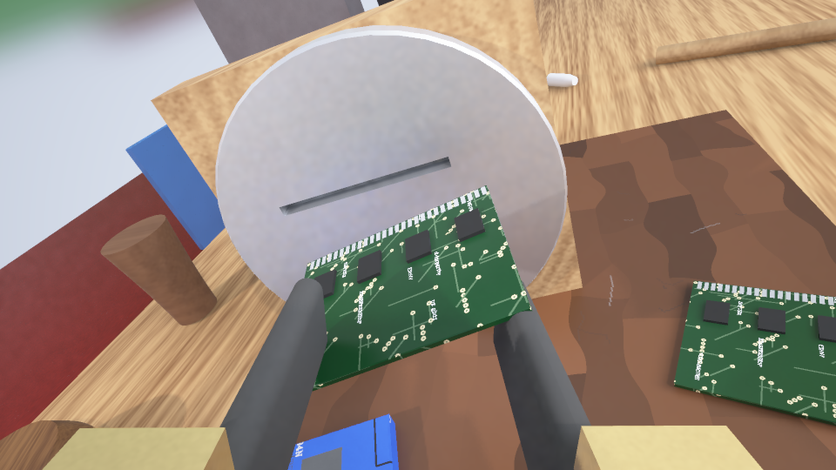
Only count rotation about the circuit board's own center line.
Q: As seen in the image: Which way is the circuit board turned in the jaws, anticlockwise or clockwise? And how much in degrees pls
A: Anticlockwise, 26°
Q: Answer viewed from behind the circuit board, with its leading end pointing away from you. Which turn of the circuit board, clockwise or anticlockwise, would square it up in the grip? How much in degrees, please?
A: Clockwise, 26°
